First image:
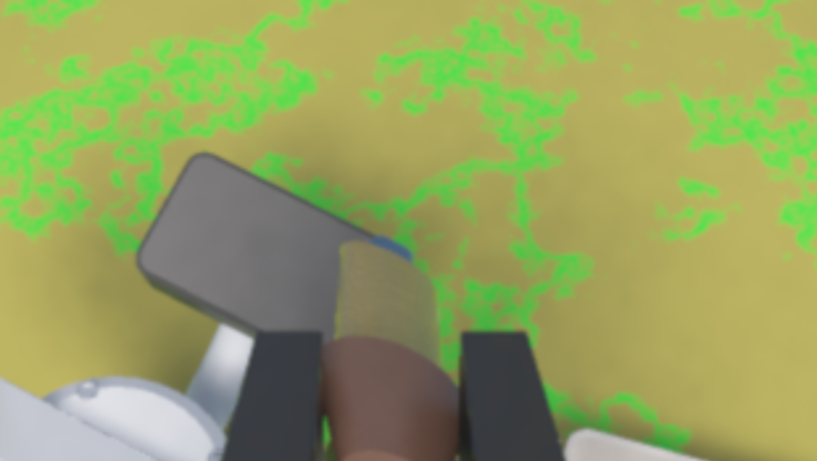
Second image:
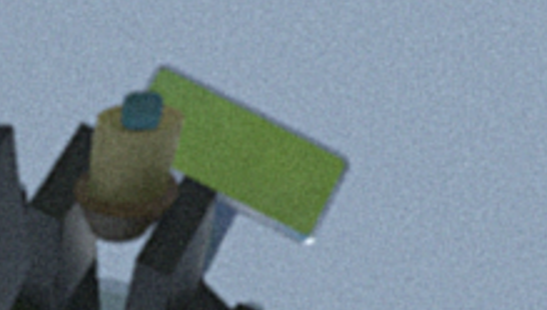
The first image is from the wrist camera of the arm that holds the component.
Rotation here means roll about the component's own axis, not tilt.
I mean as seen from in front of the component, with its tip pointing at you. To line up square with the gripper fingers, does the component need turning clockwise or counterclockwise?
clockwise

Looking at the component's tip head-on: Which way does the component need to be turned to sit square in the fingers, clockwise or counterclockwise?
clockwise

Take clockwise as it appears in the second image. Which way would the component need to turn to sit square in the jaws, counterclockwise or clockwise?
clockwise

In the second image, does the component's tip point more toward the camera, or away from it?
toward
